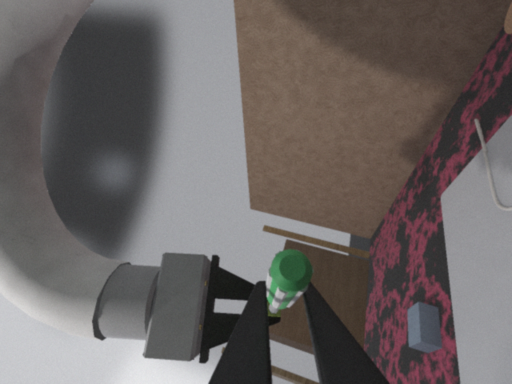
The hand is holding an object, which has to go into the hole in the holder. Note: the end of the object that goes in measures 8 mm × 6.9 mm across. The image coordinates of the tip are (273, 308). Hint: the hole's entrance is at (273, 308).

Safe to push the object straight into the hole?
No. Tilt the object's tail end 3° left and 5° toward the bottom of the picture, pivoting on its tip. Then slide it straight in.

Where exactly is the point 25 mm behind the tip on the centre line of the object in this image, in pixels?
(275, 305)

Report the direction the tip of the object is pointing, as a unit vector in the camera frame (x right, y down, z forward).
[0.01, 0.49, 0.87]

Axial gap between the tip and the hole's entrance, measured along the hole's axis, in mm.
Hard to tell when looking along the axis: roughly 0 to 16 mm. A look from the side would help.

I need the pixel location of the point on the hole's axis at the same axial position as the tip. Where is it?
(273, 308)

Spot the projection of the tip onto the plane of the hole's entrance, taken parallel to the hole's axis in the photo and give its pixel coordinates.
(273, 308)

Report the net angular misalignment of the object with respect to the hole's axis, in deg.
6°
